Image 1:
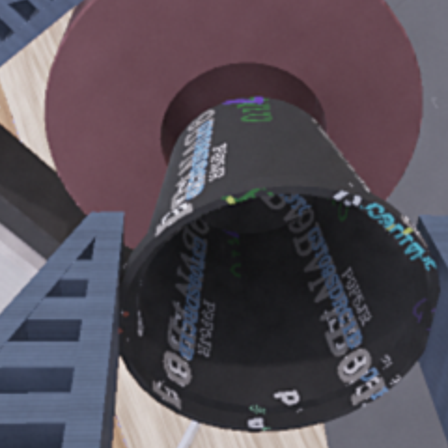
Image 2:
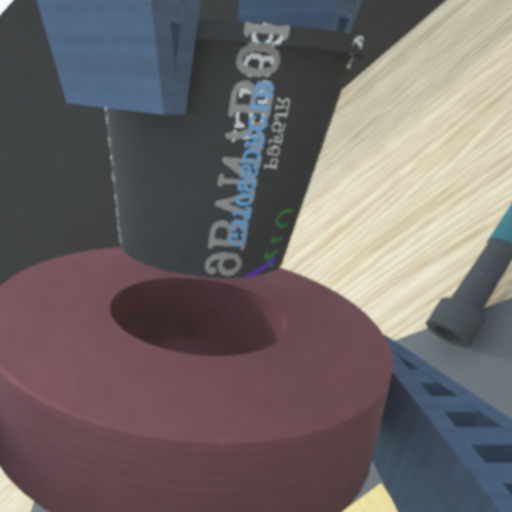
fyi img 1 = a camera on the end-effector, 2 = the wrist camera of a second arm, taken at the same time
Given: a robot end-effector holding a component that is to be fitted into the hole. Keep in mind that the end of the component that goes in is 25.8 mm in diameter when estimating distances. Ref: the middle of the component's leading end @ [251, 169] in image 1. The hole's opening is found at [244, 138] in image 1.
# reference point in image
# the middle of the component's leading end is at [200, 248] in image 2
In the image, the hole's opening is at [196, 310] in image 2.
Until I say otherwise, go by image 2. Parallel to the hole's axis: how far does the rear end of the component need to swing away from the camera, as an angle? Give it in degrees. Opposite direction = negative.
-1

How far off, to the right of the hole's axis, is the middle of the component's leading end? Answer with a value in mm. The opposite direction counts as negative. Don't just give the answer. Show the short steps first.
Leading end at [200, 248], hole at [196, 310]
Gap along the axis ≈ 10.6 mm
Pushed straight in, it lands at [194, 308]
Its miss has a component of 2.2 px to the left
Scale that way ≈ 6.09 px/mm
Offset = 2.2 / 6.09 = 0.4 mm
So: -0.4

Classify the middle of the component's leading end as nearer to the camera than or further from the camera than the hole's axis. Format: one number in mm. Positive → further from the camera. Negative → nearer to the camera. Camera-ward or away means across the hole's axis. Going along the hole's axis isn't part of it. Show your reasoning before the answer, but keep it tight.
Image 2: leading end at [200, 248], hole at [196, 310]
Image 1: leading end at [251, 169], hole at [244, 138]
Let g be the gap along the axis, d the offset away from image 2's camera, and s the offset to the right in image 2
s ≈ -0.4 mm
In image 2 it looks 9.9 mm out along the axis: 0.91 g + 0.42 d = 9.9
In image 1 it looks 0.5 mm across the axis (right is positive): 0.94 d + 0.35 s = 0.5
Solving: g = 10.6 mm, d = 0.7 mm
So: +0.7
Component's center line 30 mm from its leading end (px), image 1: [276, 309]
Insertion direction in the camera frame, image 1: [-0.05, -0.44, 0.89]
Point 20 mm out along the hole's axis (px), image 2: [208, 192]
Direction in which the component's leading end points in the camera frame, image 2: [-0.07, 0.96, 0.29]
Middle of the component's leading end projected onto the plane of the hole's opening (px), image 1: [246, 134]
